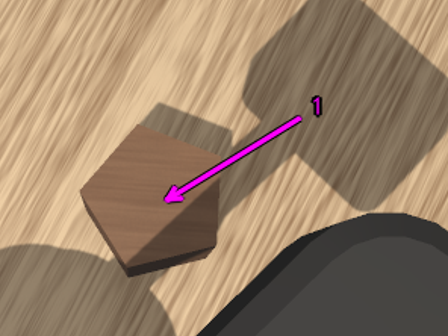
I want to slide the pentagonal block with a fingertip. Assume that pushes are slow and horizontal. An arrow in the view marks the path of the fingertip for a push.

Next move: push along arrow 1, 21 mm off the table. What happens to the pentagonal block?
It slides along with almost no turn.
